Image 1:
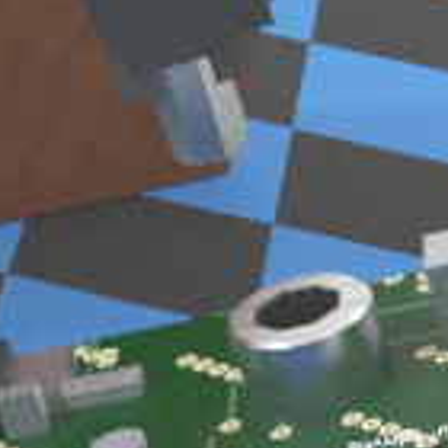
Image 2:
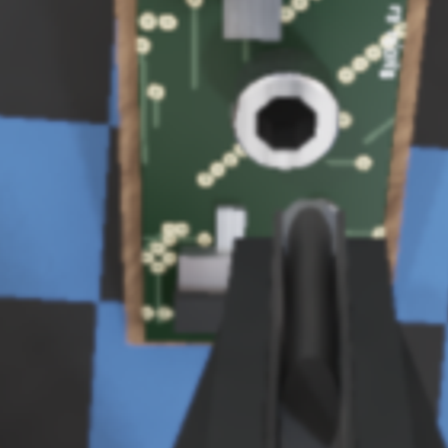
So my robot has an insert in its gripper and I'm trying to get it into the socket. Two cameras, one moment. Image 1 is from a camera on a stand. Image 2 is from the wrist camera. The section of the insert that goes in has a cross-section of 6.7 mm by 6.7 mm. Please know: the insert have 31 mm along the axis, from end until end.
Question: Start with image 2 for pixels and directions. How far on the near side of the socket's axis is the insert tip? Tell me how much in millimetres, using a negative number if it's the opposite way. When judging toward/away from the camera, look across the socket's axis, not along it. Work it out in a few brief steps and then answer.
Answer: Image 2: tip at x=309, y=220, socket at x=286, y=124
Image 1: tip at x=213, y=151, socket at x=297, y=308
Let g be the gap along the axis, d the offset away from image 2's camera, and s the offset to the right in image 2
s ≈ 2.0 mm
In image 2 it looks 10.9 mm out along the axis: 0.48 g + 0.88 d - 0.01 s = 10.9
In image 1 it looks 15.4 mm out along the axis: 0.9 g + 0.03 d - 0.43 s = 15.4
Solving: g = 18.0 mm, d = 2.6 mm
Final answer: -2.6
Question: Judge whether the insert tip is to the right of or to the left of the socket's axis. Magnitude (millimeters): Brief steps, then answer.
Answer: Tip at x=309, y=220, socket at x=286, y=124
Gap along the axis ≈ 17.9 mm
Pushed straight in, it lands at x=303, y=141
Its miss has a component of 15.9 px right
Scale that way ≈ 8.0 px/mm
Offset = 15.9 / 8.0 = 2.0 mm
Final answer: Right, 2.0 mm
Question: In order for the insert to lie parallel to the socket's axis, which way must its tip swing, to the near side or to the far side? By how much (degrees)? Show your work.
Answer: Tip at x=309, y=220
30 mm back along its center line: x=309, y=401
If it were straight, that would be at x=324, y=401
The difference has a component of 1.1 px to the near side
At about 8.26 px/mm, that's 1.1 / 8.26 = 0.1 mm
Its tail end leans asin(0.1 / 30) = 0° that way
Final answer: 0 deg
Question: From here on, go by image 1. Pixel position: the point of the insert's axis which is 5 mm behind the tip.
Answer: x=197, y=100
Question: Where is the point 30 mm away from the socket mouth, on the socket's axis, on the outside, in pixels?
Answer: x=203, y=14
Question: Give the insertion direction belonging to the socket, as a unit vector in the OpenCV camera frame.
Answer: [0.34, 0.90, 0.28]
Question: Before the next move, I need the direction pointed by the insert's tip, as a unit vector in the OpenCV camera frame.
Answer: [0.33, 0.91, 0.24]
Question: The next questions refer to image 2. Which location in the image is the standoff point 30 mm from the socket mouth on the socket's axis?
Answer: x=294, y=264
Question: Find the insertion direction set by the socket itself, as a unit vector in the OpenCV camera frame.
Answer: [-0.05, -0.53, 0.85]
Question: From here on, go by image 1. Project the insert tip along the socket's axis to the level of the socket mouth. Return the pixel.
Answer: x=270, y=325
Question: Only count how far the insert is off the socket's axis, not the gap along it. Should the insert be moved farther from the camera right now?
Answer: Yes
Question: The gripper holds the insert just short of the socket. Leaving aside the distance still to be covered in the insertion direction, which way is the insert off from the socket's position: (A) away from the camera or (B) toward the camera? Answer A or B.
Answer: B
